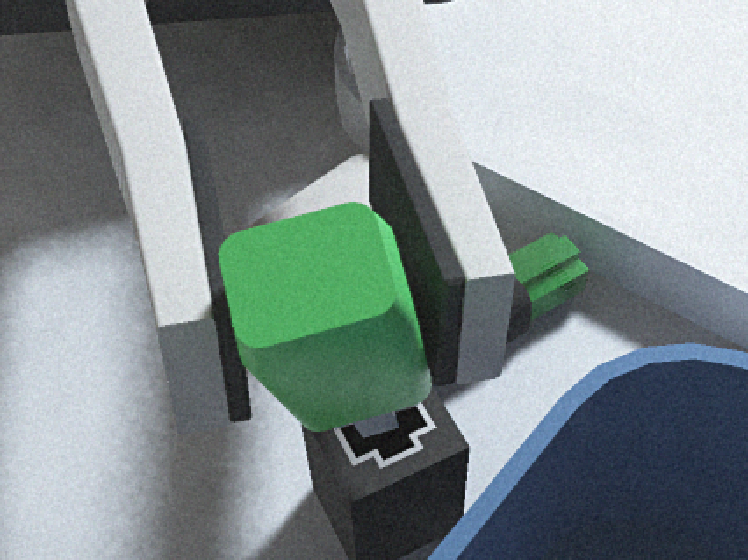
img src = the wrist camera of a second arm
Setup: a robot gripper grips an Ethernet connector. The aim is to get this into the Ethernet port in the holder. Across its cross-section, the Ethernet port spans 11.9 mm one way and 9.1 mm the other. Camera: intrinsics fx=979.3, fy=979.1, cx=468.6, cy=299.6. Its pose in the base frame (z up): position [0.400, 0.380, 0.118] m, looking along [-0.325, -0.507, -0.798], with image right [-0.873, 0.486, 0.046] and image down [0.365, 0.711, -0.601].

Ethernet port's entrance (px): [382, 423]
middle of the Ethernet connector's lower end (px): [371, 394]
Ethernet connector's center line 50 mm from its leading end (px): [308, 275]
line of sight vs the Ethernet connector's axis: 14°
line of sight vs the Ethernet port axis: 30°
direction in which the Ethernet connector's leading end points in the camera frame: [0.02, 0.30, 0.95]
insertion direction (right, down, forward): [-0.05, 0.60, 0.80]
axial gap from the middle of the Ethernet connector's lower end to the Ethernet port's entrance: 13.2 mm
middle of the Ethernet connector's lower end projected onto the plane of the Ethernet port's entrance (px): [374, 441]
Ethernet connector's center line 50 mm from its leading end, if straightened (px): [353, 122]

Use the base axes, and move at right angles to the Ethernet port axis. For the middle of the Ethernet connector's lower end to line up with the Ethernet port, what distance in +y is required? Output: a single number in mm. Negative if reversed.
-2.1

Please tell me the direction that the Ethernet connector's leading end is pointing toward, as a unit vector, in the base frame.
[-0.21, -0.26, -0.94]

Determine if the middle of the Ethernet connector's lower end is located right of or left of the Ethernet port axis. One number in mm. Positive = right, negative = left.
-1.3

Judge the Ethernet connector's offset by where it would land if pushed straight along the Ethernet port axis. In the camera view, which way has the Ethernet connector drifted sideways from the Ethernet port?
To the left

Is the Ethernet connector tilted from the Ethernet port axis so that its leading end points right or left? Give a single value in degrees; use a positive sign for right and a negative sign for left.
+5

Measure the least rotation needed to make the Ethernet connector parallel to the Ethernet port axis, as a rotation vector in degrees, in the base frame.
[15, -13, 0]

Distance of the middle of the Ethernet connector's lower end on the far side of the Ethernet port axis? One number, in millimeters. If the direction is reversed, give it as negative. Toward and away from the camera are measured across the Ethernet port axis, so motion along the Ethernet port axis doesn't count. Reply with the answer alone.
-2.9

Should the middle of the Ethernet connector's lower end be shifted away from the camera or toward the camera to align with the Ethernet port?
away

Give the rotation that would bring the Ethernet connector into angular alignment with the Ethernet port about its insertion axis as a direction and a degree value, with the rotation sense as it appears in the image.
anticlockwise 13 deg

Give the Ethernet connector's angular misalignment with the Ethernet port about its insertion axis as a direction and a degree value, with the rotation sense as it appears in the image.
clockwise 13 deg

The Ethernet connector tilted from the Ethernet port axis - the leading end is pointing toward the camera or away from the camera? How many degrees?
away, 19°

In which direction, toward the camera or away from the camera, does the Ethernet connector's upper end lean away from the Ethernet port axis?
toward

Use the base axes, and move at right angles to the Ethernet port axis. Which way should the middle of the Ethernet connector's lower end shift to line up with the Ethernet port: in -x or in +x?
-x
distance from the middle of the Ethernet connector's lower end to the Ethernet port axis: 3.1 mm
